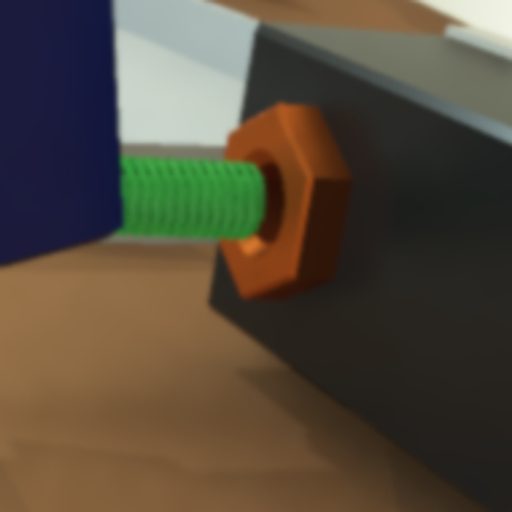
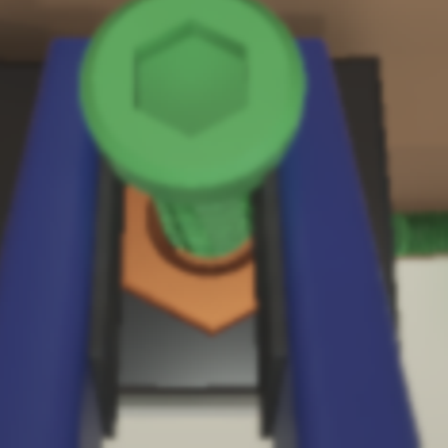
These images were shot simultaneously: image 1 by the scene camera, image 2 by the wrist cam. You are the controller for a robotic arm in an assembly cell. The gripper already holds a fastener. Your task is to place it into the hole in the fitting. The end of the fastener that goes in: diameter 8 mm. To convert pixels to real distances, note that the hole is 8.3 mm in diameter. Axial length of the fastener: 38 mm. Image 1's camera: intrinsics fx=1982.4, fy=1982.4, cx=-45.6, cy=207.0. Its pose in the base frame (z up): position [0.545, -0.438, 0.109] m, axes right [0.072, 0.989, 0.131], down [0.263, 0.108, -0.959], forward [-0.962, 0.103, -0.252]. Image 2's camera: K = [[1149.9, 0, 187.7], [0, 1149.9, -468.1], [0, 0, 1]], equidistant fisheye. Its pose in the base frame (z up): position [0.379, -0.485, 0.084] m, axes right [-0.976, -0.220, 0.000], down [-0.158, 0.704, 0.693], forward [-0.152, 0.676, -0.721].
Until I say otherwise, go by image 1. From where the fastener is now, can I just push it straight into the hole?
Yes. It's lined up and straight, so slide it straight in.
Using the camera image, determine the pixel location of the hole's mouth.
(257, 202)
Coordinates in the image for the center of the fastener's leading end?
(247, 201)
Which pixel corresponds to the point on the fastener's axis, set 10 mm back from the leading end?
(158, 197)
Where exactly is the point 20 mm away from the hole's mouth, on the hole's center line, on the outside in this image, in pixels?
(75, 195)
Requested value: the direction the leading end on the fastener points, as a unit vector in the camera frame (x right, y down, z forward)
[0.94, 0.04, 0.35]
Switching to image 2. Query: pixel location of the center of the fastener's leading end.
(209, 215)
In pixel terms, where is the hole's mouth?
(209, 216)
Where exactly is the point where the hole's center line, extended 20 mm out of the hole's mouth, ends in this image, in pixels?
(201, 159)
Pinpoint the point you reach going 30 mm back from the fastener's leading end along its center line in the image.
(196, 116)
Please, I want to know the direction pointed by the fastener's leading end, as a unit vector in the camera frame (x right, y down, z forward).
[0.04, 0.72, 0.69]
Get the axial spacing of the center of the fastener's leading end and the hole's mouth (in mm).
1 mm
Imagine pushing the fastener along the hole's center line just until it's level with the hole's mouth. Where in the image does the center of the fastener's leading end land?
(209, 218)
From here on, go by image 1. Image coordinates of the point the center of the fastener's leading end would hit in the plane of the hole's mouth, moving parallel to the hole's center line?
(257, 201)
